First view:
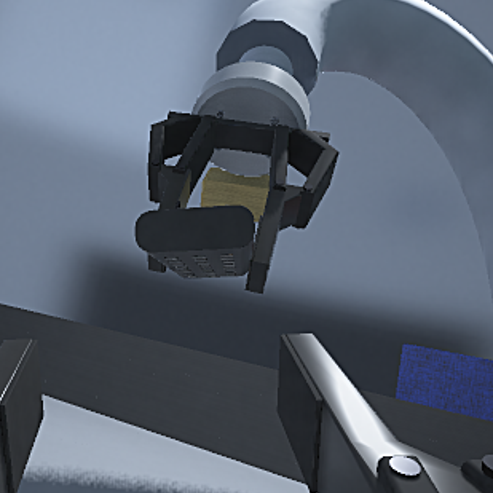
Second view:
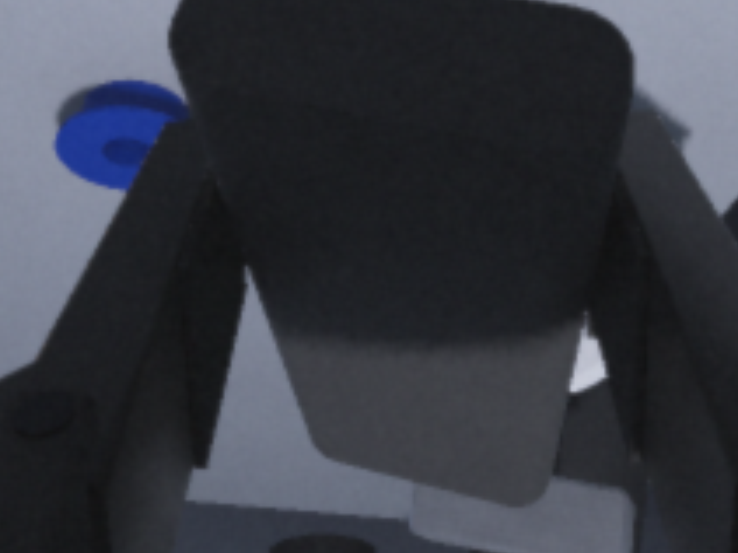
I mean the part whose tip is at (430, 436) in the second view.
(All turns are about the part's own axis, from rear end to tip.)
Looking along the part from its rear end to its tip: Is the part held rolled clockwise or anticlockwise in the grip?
clockwise

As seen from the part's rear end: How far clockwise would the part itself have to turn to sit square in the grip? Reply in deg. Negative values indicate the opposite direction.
-15

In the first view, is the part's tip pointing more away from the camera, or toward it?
toward

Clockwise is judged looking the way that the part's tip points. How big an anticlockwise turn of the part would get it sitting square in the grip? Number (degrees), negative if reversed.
15
